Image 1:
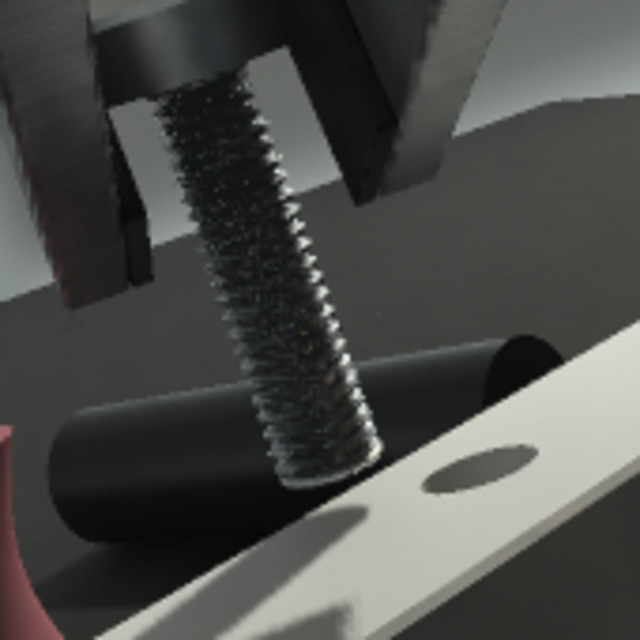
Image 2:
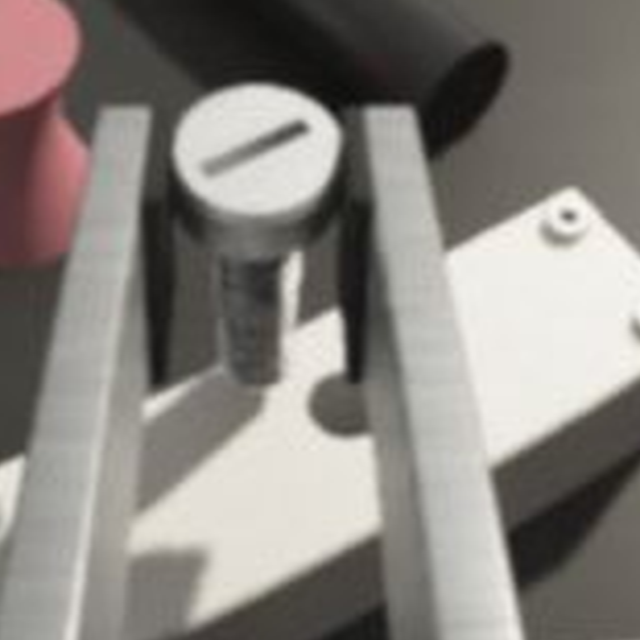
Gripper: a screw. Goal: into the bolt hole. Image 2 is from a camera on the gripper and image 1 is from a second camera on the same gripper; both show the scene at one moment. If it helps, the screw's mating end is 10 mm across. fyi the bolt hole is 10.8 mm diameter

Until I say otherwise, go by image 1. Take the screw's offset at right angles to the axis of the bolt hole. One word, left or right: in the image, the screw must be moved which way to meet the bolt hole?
right
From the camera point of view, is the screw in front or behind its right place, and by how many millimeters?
Behind, 3 mm
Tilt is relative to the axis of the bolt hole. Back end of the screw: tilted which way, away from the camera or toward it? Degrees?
Toward the camera, 3°
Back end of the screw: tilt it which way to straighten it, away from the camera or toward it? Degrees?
Away from the camera, 3°
